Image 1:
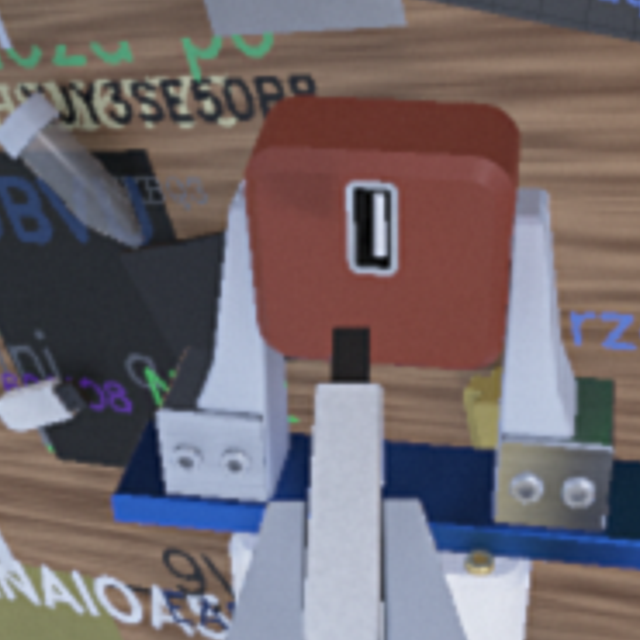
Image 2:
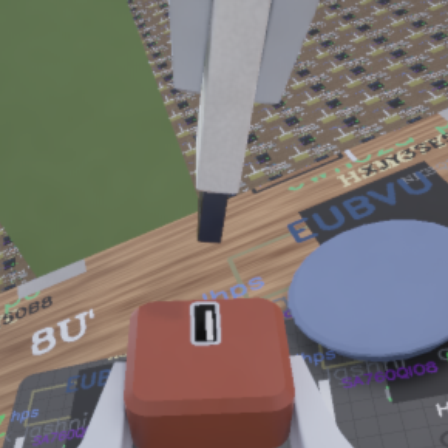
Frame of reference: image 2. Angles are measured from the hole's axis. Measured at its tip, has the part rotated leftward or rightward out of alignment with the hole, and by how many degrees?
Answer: Leftward, 8°
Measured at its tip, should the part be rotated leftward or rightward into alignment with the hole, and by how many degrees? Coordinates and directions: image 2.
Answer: Rightward, 8°
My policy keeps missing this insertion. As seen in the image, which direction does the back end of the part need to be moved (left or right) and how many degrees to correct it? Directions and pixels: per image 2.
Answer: Left, 8 degrees
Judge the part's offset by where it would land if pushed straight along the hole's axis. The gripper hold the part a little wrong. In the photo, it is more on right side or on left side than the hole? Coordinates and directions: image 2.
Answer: Right side
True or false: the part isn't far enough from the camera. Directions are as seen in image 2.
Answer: True
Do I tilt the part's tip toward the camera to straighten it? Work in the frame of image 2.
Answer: Yes.
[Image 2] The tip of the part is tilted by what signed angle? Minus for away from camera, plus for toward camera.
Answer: -2°
